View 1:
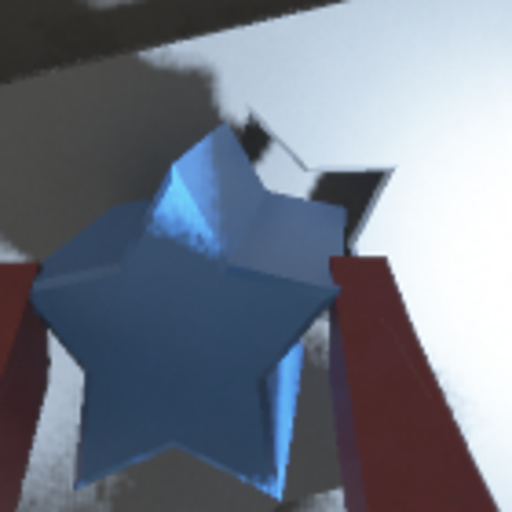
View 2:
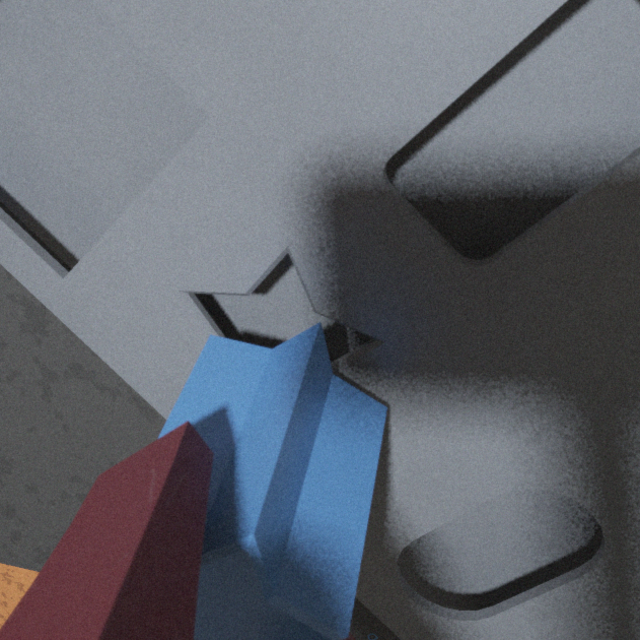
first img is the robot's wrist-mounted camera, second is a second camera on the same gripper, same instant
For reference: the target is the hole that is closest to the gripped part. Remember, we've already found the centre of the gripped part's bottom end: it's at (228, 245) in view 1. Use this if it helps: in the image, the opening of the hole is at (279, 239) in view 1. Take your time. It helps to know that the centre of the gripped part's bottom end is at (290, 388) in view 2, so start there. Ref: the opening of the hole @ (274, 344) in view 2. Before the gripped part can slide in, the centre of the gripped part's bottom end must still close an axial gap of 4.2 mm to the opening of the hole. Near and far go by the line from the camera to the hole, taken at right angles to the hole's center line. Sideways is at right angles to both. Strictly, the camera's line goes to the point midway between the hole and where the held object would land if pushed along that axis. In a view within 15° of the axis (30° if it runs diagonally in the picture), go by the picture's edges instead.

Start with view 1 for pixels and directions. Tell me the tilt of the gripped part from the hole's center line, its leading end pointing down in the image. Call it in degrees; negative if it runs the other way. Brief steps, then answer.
Leading end at (228, 245)
50 mm back along its center line: (174, 344)
If it were straight, that would be at (226, 365)
The difference has a component of 19.2 px up in the image
At about 8.99 px/mm, that's 19.2 / 8.99 = 2.1 mm
Its back end leans asin(2.1 / 50) = 2° that way, so its leading end points down in the image
=> 2
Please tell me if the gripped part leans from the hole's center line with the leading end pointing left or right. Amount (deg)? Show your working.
Leading end at (228, 245)
50 mm back along its center line: (174, 344)
If it were straight, that would be at (226, 365)
The difference has a component of 52.0 px left
At about 8.77 px/mm, that's 52.0 / 8.77 = 5.9 mm
Its back end leans asin(5.9 / 50) = 7° that way, so its leading end points right
=> right, 7°
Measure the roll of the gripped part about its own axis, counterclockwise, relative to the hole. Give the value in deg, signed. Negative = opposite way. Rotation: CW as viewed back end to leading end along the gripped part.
-13
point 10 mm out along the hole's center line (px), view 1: (281, 256)
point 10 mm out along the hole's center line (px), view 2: (260, 371)
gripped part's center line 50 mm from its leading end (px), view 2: (217, 607)
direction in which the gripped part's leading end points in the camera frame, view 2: [0.25, -0.52, 0.82]
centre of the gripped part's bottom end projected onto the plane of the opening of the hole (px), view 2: (295, 376)
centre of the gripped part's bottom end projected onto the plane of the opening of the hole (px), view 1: (228, 238)
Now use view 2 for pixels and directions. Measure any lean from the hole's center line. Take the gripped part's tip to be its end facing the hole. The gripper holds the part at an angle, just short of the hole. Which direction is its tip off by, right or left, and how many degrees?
Left, 4 degrees
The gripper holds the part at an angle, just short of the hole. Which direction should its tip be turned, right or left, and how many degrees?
Right, 4 degrees
